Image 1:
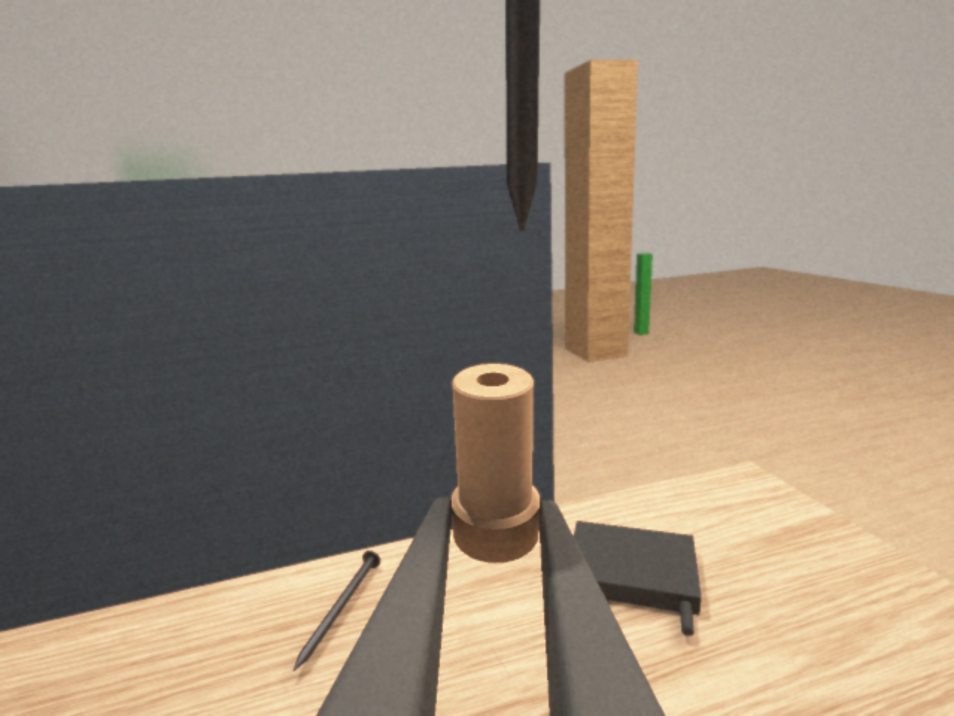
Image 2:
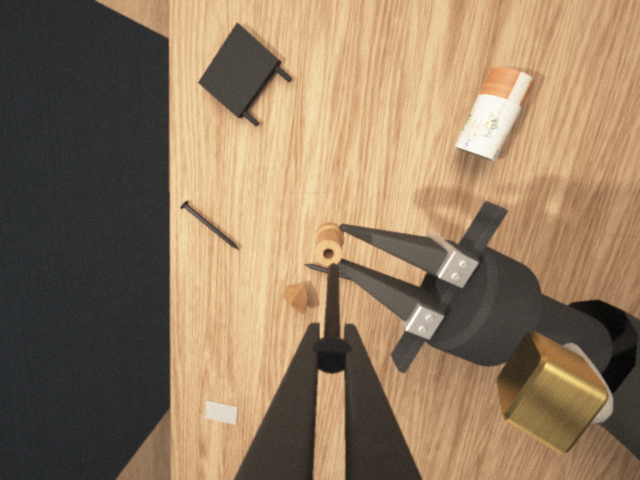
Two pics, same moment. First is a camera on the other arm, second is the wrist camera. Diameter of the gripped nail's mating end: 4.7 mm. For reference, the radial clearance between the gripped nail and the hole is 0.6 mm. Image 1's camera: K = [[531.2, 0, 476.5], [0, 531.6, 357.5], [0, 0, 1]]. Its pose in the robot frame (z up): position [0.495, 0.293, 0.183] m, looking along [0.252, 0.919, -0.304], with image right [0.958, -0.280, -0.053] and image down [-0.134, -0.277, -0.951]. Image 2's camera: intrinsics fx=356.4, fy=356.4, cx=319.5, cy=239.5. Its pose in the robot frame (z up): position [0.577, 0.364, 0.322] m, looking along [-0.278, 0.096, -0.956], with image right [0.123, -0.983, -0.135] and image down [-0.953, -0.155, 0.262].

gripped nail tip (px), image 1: (521, 230)
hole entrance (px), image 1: (492, 379)
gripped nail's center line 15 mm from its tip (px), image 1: (522, 124)
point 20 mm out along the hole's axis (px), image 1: (490, 265)
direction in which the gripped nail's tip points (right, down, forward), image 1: [0.03, 0.92, 0.39]
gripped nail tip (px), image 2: (333, 263)
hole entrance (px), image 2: (328, 253)
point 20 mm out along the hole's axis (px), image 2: (327, 267)
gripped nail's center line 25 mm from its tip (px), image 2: (332, 286)
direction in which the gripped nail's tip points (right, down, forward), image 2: [0.04, -0.28, 0.96]
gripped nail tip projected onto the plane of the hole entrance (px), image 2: (333, 245)
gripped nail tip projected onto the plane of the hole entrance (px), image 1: (521, 380)
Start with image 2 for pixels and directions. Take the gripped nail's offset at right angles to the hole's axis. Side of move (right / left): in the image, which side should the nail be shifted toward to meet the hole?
Left
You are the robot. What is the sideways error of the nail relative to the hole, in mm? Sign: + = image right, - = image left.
+2.5 mm
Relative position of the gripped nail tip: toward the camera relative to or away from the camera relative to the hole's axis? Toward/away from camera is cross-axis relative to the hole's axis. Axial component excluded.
toward
